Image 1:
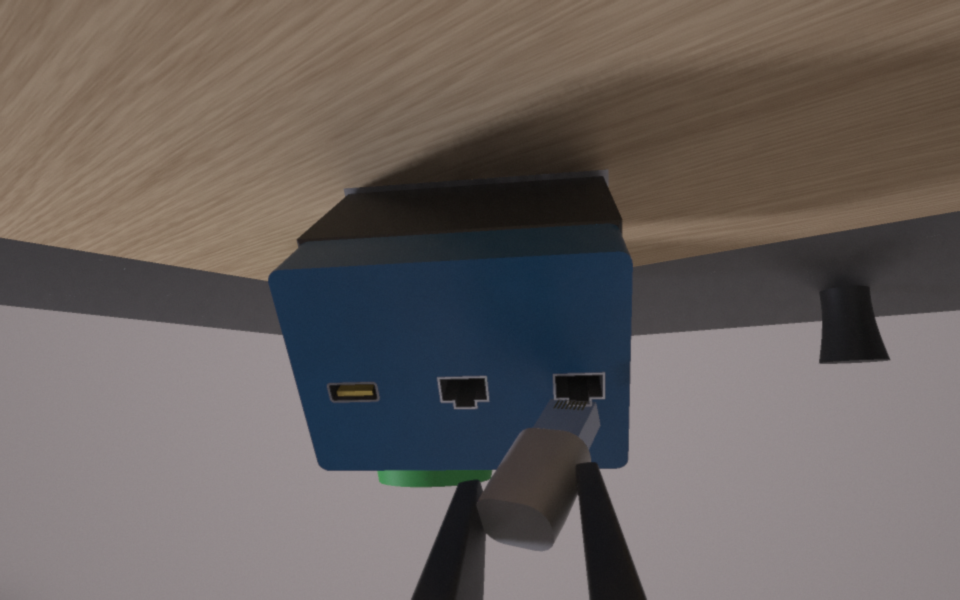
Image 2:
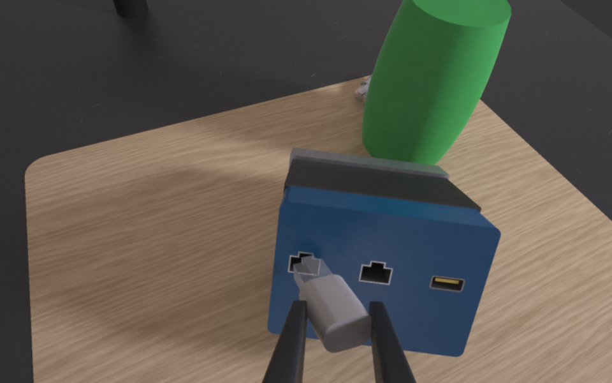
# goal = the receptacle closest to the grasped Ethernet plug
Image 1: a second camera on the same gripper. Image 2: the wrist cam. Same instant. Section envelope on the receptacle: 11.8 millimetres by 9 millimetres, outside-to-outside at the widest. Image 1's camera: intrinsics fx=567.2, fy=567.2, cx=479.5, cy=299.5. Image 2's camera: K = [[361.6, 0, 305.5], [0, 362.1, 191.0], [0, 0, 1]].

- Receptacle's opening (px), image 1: (579,386)
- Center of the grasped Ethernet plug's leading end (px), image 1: (575,411)
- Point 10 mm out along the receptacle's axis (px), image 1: (581,410)
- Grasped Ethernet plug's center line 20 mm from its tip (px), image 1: (546,464)
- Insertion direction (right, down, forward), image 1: [0.09, -0.43, 0.90]
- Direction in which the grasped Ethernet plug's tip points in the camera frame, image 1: [0.45, -0.42, 0.79]
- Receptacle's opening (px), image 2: (304,265)
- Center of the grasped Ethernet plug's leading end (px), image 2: (307,268)
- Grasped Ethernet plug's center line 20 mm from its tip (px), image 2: (326,298)
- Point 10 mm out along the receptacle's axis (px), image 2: (303,278)
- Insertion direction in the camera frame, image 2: [0.04, -0.31, 0.95]
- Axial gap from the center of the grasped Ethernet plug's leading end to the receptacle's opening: 7 mm
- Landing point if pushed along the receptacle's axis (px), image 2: (308,260)
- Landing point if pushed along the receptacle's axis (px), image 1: (573,395)

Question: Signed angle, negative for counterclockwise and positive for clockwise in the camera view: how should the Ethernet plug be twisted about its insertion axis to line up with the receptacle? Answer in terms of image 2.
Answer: 9°

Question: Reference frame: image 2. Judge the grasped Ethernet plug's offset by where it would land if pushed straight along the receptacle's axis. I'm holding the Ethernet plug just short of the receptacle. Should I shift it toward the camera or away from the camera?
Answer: I should shift it away from the camera.

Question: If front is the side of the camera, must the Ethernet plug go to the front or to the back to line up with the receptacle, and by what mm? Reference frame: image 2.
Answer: To the back, 3 mm.

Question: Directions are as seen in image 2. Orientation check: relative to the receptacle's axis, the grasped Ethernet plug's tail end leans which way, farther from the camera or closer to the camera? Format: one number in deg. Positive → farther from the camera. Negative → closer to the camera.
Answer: 1

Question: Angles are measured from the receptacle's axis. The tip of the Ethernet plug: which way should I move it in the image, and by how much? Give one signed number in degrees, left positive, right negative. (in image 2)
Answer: -21°

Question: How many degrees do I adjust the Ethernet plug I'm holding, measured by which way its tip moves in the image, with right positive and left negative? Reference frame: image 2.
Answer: 21°
